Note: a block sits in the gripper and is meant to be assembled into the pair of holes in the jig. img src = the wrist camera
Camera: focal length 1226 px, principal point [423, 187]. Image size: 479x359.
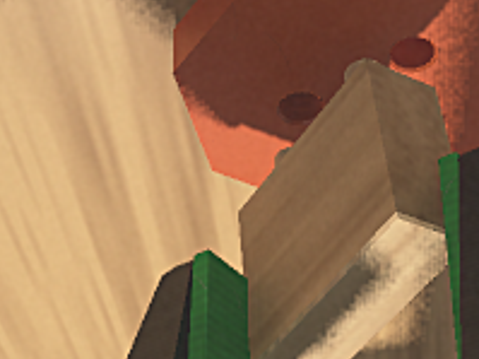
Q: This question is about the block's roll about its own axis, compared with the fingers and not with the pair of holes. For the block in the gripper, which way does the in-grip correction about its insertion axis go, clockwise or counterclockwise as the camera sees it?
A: clockwise
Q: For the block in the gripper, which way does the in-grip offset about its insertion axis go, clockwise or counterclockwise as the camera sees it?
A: counterclockwise
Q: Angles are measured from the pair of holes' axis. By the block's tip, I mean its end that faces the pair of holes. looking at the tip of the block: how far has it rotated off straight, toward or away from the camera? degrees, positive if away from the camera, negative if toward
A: +4°
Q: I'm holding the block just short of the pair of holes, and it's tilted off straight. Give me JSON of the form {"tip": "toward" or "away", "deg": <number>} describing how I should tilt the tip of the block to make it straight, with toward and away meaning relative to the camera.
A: {"tip": "toward", "deg": 4}
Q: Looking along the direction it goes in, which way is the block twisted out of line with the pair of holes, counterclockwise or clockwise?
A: It's twisted 24° counterclockwise out of line.
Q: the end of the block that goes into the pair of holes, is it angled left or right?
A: left
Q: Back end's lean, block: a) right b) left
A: a
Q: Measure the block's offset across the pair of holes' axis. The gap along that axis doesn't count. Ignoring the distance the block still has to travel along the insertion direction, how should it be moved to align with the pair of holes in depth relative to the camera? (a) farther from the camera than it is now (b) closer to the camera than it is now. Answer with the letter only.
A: b
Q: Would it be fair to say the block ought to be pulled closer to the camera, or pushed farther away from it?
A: pulled
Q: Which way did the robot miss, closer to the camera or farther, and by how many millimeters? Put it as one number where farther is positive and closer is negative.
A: +1.8 mm
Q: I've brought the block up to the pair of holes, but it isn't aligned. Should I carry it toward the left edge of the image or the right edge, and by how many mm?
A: The right edge, 4.0 mm
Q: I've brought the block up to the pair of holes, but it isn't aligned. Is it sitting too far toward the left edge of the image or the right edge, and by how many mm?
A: The left edge, 4.0 mm
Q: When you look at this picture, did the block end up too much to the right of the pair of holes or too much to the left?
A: left
